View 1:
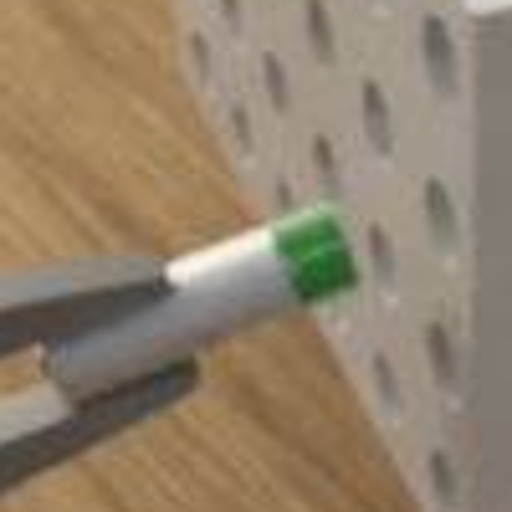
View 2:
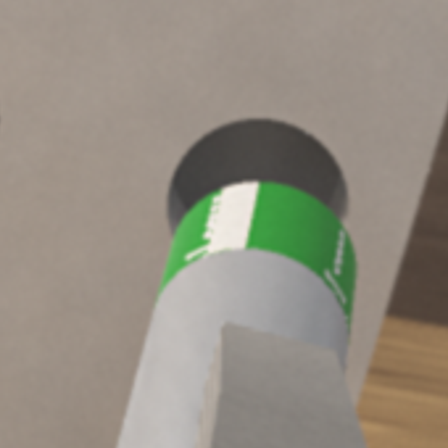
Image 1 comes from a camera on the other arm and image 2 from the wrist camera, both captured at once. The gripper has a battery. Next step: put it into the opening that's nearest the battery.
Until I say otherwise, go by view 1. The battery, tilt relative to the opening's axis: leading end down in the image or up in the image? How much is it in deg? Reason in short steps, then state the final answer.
Leading end at [346, 246]
50 mm back along its center line: [48, 362]
If it were straight, that would be at [33, 319]
The difference has a component of 45.9 px down in the image
At about 6.61 px/mm, that's 45.9 / 6.61 = 6.9 mm
Its rear end leans asin(6.9 / 50) = 8° that way, so its leading end points up in the image
So: up, 8 degrees

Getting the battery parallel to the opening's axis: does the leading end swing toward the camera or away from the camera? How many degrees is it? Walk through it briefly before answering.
If it were straight, the battery would be seen about 76° from end-on
It's seen about 86° from end-on
Its rear end leans 86 - 76 = 10° away from the camera, so its leading end points toward the camera
So: away, 10 degrees

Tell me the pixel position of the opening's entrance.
[442, 223]

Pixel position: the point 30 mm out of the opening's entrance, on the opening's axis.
[263, 265]

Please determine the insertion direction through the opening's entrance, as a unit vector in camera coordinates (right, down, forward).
[0.91, -0.27, 0.31]

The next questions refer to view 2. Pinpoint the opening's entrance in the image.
[258, 207]

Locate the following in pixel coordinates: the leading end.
[263, 263]

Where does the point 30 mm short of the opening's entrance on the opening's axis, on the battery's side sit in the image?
[264, 322]

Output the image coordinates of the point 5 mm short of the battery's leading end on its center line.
[257, 296]

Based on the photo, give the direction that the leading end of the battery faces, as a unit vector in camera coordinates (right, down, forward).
[0.07, -0.50, 0.87]

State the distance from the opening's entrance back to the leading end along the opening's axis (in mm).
16.3 mm

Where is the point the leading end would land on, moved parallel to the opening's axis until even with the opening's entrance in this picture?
[260, 205]

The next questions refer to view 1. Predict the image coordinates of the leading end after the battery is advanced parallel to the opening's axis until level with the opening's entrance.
[442, 223]
